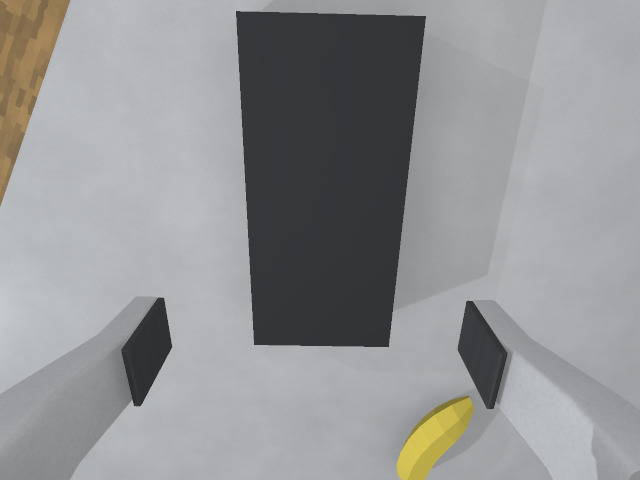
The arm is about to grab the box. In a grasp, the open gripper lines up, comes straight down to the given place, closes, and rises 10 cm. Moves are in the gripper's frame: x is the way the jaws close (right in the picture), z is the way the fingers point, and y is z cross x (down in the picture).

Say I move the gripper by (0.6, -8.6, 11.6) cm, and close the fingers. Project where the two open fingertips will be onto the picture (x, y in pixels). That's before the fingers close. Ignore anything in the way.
(239, 35) and (421, 38)

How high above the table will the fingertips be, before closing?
1.1 cm

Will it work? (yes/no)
yes

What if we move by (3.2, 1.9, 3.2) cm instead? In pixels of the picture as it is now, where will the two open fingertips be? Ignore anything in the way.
(283, 315) and (506, 317)

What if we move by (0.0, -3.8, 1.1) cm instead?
(164, 191) and (468, 195)

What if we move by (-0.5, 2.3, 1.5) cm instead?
(179, 351) and (424, 353)

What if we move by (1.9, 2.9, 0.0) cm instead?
(237, 394) and (503, 397)

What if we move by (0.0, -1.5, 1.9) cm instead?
(182, 252) and (449, 255)

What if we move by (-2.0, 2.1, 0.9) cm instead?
(127, 356) and (384, 359)

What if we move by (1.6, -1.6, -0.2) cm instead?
(216, 280) and (528, 284)
